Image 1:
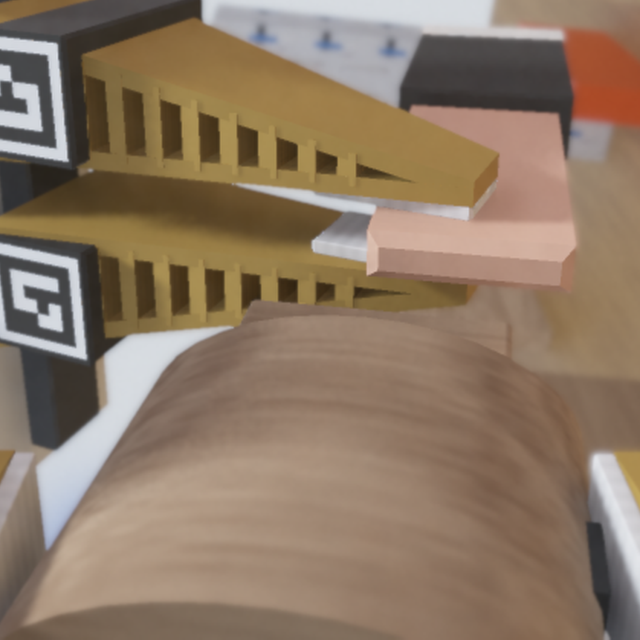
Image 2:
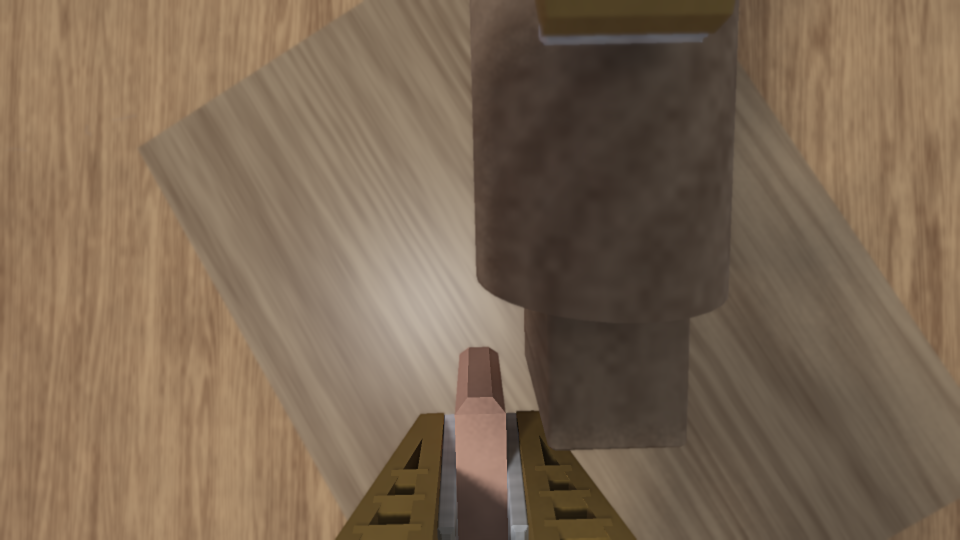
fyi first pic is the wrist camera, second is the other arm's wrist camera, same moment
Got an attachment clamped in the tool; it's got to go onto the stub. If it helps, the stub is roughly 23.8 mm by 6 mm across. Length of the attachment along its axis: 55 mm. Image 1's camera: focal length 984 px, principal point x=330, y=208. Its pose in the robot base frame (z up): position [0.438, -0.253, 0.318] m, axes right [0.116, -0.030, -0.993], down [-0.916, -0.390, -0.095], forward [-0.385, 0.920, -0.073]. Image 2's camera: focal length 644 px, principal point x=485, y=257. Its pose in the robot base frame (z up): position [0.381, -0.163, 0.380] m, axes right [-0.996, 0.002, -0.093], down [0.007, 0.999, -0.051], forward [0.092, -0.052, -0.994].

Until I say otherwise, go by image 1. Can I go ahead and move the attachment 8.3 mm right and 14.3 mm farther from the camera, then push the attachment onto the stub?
No. That move goes the wrong way. Move the attachment 8.3 mm right and 14.3 mm closer to the camera. Then slide it straight on.
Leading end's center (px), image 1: x=377, y=359
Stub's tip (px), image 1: x=468, y=266
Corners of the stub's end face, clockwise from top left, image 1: x=378, y=247, x=562, y=261, x=559, y=286, x=377, y=270
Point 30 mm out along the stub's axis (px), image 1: x=452, y=411
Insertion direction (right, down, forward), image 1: [0.17, -0.36, 0.92]
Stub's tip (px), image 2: x=479, y=369
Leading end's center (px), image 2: x=590, y=392
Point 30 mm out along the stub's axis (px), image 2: x=473, y=142
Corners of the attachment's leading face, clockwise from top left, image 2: x=524, y=354, x=617, y=351, x=689, y=448, x=549, y=452
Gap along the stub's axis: 0.1 mm
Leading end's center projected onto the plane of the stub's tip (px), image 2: x=590, y=393
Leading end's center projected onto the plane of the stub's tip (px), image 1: x=377, y=358
